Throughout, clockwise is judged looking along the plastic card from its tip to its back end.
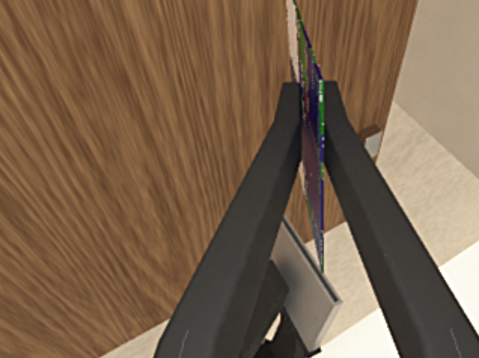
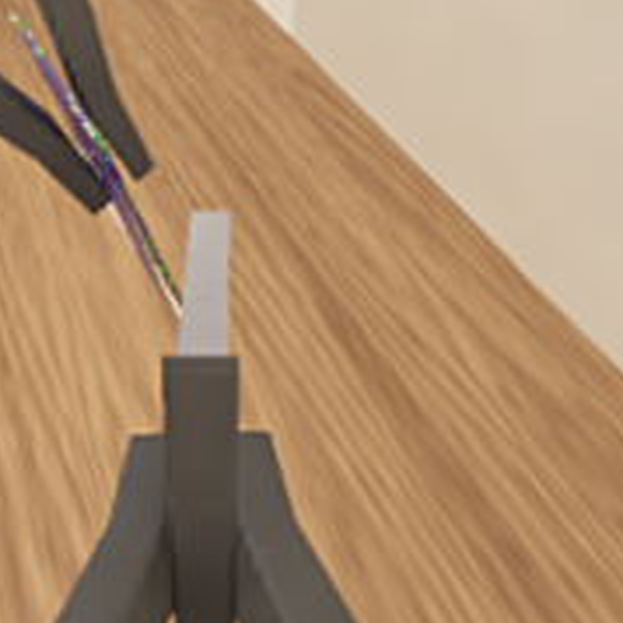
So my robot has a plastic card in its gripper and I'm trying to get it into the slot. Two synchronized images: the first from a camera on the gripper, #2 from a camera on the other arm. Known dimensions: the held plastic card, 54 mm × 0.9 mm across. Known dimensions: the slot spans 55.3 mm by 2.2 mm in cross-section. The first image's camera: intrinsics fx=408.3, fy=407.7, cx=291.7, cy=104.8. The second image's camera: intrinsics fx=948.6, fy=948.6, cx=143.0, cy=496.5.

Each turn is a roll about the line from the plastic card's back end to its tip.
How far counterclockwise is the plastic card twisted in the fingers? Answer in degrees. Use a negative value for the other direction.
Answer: -10
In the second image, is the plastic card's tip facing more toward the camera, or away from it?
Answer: Toward
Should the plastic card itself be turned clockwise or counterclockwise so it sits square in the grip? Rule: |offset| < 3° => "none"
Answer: Counterclockwise
